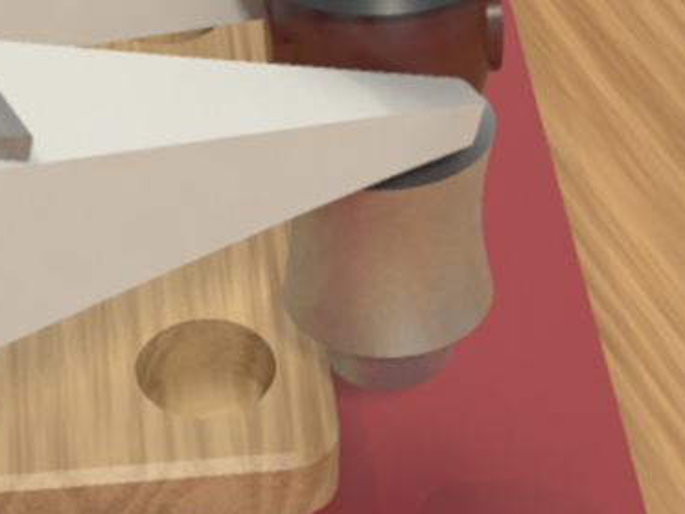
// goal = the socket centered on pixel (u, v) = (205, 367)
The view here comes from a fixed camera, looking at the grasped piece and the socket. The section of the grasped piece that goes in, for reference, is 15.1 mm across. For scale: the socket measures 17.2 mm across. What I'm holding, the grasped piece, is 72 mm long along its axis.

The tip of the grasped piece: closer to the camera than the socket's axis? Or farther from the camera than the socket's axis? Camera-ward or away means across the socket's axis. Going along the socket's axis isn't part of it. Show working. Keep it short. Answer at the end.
Tip at (388, 350), socket at (205, 367)
Gap along the axis ≈ 7.9 mm
Pushed straight in, it lands at (387, 397)
Its miss has a component of 31.9 px closer to the camera
Scale that way ≈ 5.92 px/mm
Offset = 31.9 / 5.92 = 5.4 mm
So: Closer

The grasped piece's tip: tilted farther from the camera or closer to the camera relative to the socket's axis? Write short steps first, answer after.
If it were straight, the grasped piece would be seen about 45° from end-on
It's seen about 50° from end-on
Its top leans 50 - 45 = 5° farther from the camera, so its tip points closer to the camera
So: Closer
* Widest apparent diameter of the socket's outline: 141 px
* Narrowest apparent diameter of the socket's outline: 99 px
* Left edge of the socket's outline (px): (135, 368)
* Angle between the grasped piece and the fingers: 74°
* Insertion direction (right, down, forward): [0.05, 0.70, 0.71]
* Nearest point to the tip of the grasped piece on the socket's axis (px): (203, 321)
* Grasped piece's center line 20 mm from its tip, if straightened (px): (391, 223)
